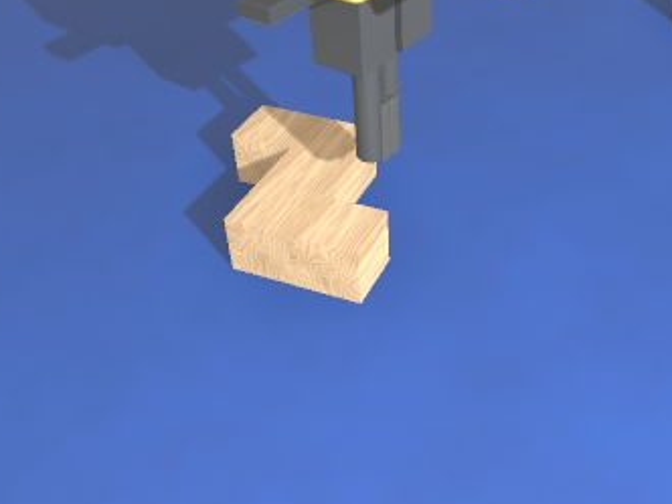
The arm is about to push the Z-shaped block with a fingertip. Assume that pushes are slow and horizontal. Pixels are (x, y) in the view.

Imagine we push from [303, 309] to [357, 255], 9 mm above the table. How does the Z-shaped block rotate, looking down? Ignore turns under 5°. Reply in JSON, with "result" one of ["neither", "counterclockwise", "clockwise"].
{"result": "counterclockwise"}
